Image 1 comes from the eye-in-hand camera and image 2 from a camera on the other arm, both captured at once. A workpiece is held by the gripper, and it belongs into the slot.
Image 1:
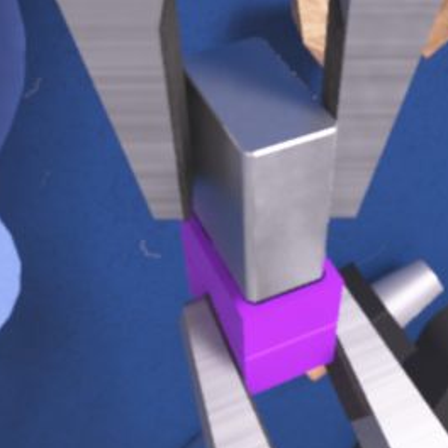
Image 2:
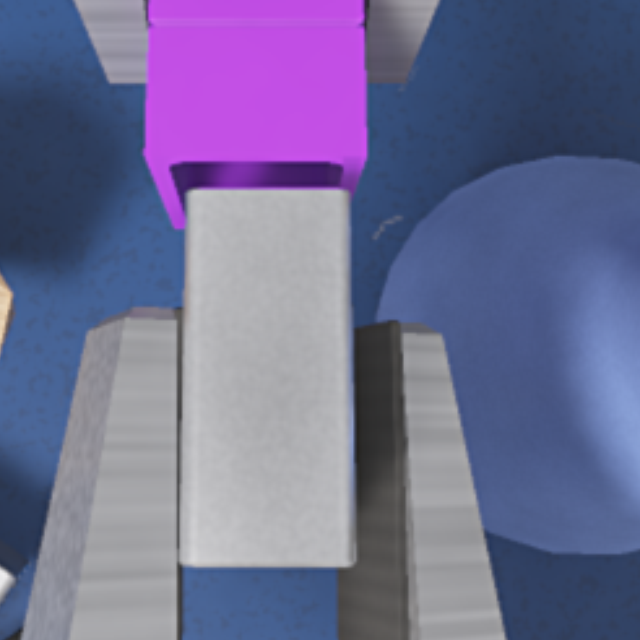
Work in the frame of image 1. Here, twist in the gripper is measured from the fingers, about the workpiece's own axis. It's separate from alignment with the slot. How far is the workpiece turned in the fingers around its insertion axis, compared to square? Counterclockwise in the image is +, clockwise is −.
25°
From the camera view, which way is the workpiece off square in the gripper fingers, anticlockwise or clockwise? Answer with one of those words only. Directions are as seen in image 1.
anticlockwise
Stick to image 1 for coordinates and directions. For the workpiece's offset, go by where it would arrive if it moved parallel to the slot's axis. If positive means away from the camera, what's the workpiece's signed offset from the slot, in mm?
-2.4 mm
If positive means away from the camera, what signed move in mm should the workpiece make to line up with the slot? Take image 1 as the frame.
+2.4 mm
